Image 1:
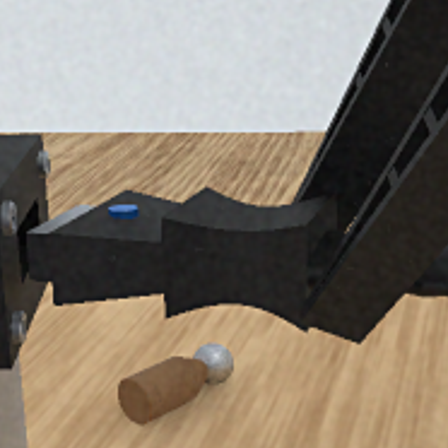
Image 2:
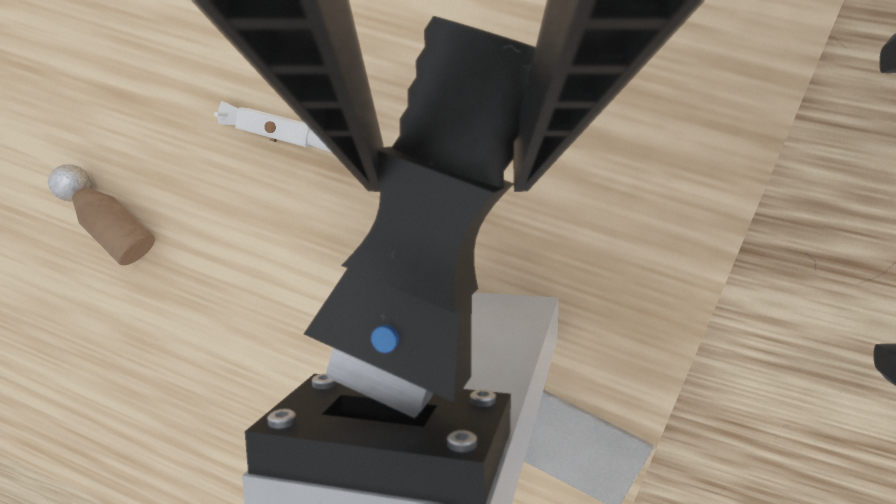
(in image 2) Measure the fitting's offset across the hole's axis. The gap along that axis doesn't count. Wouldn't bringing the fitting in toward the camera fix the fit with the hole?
Yes

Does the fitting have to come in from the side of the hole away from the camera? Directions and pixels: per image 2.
Yes

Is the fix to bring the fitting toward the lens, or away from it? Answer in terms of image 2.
Toward the lens, 1.0 mm.

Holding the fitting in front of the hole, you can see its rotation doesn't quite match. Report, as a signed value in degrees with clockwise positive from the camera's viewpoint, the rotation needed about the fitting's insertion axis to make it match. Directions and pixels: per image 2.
-3 degrees

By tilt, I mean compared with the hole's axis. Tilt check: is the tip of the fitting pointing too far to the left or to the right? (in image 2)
left

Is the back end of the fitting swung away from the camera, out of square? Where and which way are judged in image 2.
No

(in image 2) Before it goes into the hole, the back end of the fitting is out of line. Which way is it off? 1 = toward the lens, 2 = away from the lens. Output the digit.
1

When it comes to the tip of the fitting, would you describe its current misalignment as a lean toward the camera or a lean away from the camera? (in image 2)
Away

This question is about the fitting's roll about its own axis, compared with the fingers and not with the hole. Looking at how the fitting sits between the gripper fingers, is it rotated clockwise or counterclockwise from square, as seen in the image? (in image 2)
Clockwise

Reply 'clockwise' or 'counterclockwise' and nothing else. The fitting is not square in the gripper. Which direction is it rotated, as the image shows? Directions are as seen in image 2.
clockwise
